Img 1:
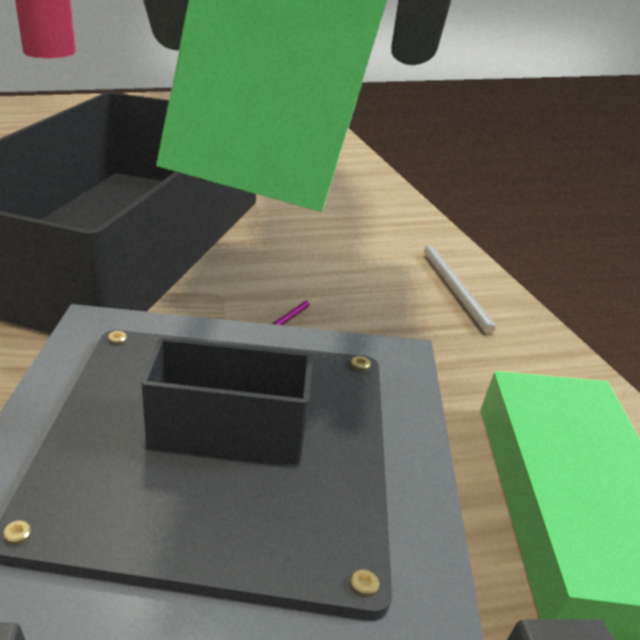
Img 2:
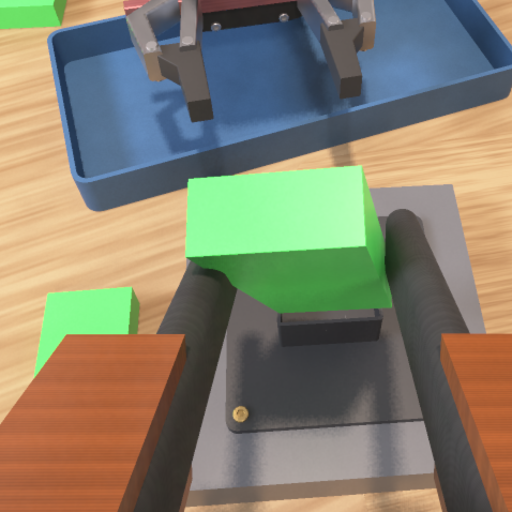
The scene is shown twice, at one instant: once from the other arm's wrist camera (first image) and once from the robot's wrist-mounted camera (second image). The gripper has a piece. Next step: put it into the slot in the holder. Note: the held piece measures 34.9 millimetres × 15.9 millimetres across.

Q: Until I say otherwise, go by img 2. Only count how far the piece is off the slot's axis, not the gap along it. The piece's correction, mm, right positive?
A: -1.6 mm
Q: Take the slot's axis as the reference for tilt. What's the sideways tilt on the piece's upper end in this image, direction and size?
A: Left, 9°
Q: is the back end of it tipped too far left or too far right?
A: left
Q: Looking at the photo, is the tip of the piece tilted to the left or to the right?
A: To the right.
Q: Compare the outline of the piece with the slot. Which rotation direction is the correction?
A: Counterclockwise
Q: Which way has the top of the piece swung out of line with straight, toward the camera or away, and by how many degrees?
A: Toward the camera, 18°
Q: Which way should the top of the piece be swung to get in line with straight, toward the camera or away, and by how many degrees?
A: Away from the camera, 18°
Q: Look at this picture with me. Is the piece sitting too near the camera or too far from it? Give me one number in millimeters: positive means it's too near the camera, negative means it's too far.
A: +13.8 mm
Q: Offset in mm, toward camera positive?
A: 13.8 mm
